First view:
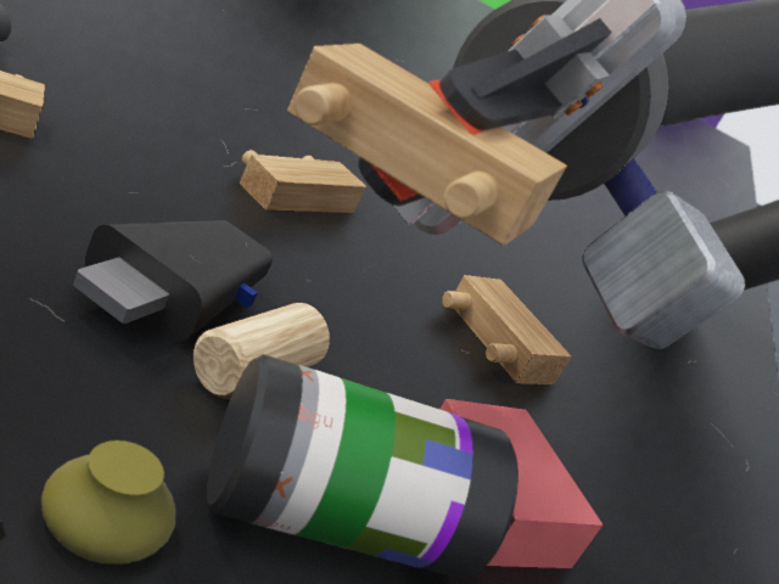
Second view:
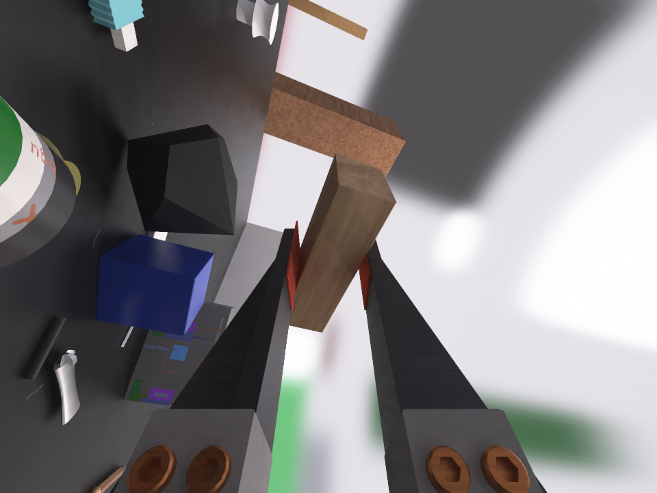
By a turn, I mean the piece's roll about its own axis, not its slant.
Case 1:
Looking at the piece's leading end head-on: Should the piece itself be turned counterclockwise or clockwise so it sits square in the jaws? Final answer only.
clockwise
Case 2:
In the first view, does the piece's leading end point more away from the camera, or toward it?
toward
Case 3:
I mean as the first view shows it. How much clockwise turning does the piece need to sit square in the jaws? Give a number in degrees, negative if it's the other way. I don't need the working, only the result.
+20
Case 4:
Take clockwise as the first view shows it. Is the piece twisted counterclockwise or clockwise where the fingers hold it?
counterclockwise
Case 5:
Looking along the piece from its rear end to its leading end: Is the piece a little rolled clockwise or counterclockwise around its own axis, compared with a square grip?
clockwise
